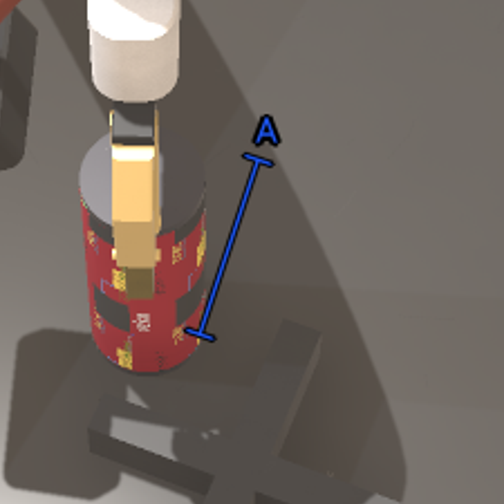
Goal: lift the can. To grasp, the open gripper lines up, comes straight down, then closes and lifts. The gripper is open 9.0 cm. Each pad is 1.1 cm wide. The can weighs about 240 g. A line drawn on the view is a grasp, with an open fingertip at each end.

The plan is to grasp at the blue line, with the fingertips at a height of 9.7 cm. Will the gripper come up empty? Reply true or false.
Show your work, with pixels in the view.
Open fingertips: [199, 334] and [257, 159]
Way in: clear.
Between the pads: nothing. They close 0.6 cm to the side of it.
Answer: true
